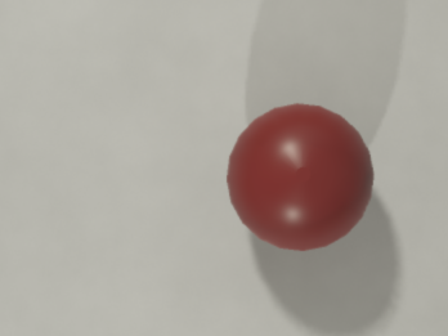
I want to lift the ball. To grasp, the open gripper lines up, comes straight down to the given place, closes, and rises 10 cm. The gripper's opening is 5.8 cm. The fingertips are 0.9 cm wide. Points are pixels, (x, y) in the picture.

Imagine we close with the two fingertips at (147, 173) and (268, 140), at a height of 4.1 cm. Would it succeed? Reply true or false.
false
